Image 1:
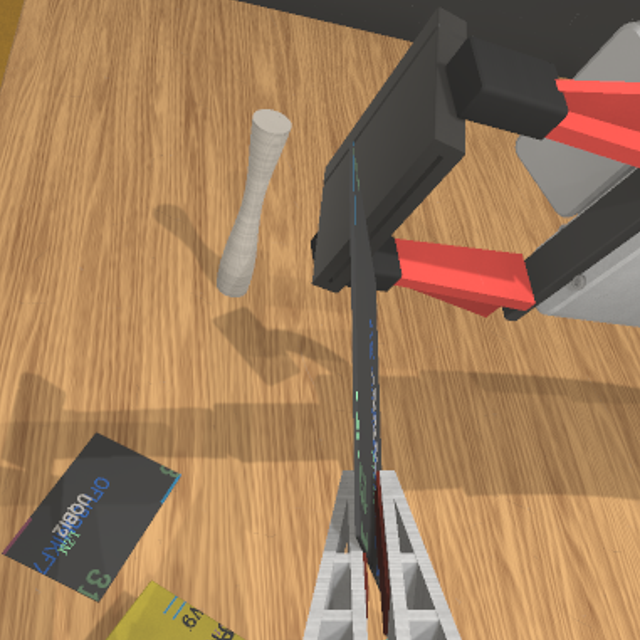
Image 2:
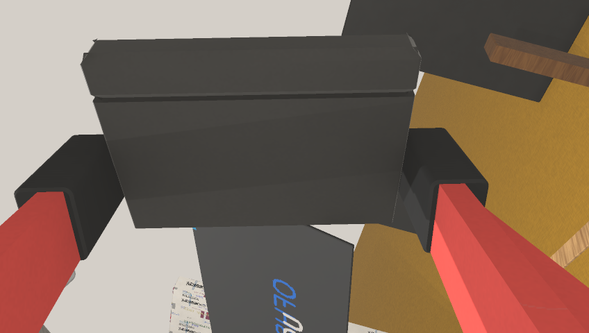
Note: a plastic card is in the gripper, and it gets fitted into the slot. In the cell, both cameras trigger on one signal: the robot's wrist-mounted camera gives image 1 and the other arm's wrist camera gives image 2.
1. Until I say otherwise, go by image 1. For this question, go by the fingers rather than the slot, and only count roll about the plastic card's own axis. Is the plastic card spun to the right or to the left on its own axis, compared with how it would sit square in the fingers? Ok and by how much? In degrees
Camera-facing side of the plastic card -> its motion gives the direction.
9° left
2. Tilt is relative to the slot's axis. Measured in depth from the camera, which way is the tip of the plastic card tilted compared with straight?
Toward the camera
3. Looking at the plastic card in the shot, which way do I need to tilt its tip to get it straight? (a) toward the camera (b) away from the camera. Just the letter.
b
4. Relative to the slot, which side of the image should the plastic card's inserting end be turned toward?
Right
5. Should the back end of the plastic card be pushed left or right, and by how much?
Left, 5°
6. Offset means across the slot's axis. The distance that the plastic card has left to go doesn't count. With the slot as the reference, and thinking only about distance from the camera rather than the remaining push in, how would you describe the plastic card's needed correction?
Further from the camera
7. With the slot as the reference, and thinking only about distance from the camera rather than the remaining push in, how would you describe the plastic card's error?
Closer to the camera than the target
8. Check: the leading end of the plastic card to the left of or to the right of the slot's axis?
left
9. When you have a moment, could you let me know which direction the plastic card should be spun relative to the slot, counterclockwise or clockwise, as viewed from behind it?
Clockwise
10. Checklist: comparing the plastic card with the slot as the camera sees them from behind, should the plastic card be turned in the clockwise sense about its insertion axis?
Yes
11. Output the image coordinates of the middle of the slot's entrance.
(379, 227)
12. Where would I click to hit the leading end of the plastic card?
(364, 221)
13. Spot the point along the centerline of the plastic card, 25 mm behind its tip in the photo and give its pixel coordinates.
(366, 309)
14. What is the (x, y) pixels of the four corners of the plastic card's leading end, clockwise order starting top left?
(349, 146), (353, 145), (375, 280), (372, 281)
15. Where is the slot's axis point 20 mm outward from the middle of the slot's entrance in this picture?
(374, 292)
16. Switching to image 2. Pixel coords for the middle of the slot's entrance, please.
(264, 213)
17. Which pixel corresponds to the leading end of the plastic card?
(259, 203)
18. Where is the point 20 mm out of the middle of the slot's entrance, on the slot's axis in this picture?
(268, 264)
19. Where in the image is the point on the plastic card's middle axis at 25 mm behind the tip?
(264, 271)
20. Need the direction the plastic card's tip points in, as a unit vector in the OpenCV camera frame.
[-0.02, -0.82, -0.58]
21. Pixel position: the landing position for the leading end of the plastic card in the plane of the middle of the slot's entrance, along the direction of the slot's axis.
(259, 199)
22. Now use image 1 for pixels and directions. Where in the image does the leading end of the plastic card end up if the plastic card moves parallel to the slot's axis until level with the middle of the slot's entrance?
(364, 216)
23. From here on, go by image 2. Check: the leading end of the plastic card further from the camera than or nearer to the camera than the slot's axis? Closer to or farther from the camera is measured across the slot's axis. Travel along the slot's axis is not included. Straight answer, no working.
further
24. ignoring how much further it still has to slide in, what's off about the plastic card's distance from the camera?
it's too far
